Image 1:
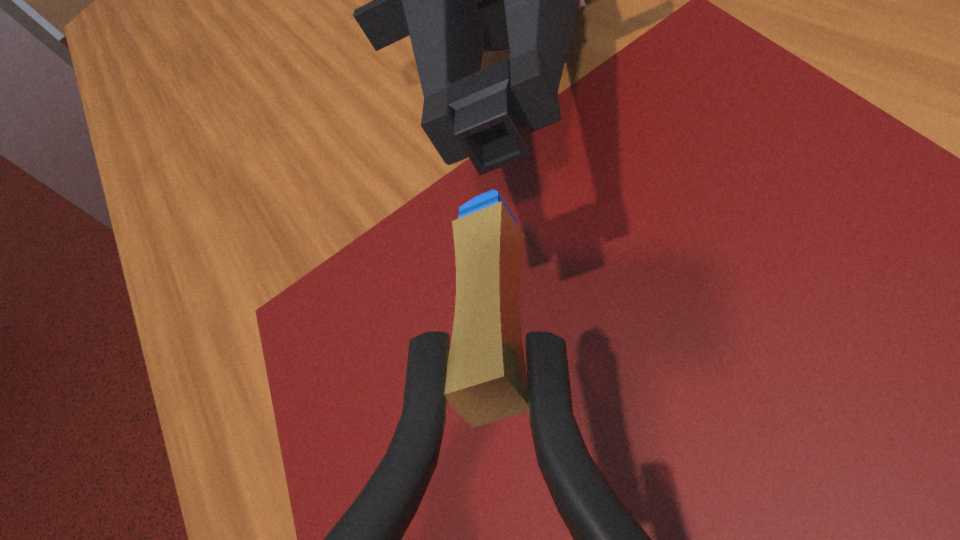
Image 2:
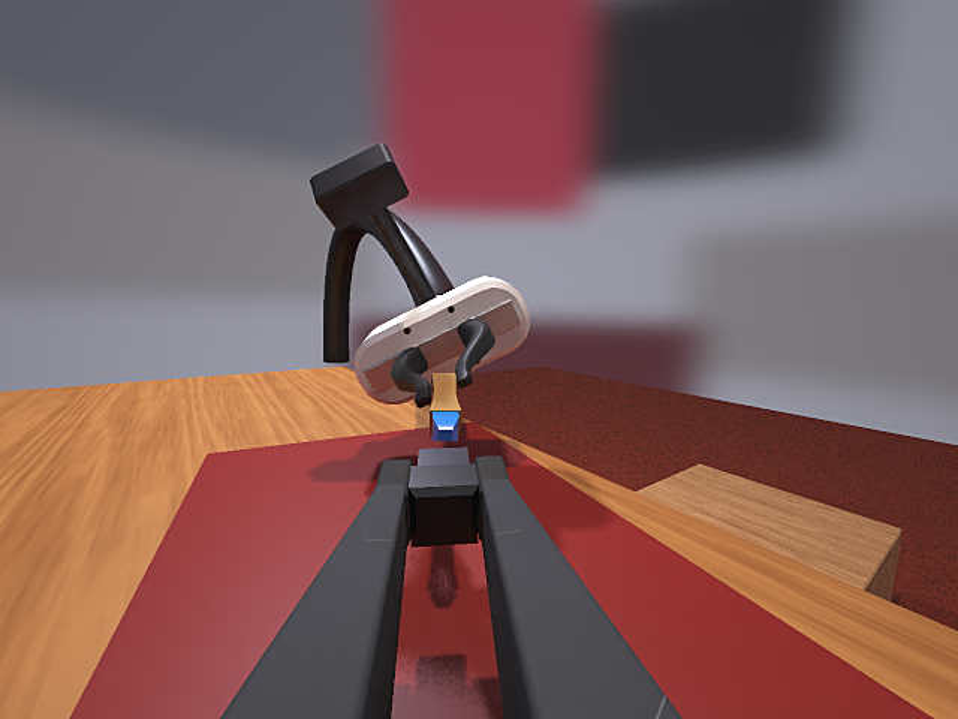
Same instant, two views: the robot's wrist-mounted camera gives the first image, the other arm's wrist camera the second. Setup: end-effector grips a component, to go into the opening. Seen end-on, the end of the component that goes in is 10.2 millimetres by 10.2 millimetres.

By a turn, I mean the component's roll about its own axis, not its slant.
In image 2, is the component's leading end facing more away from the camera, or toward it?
Toward

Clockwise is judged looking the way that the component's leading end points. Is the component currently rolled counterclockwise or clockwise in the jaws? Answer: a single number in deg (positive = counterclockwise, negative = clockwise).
28

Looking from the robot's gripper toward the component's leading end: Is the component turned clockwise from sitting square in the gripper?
No

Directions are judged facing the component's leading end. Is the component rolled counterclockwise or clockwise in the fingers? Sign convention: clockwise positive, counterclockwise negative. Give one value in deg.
28
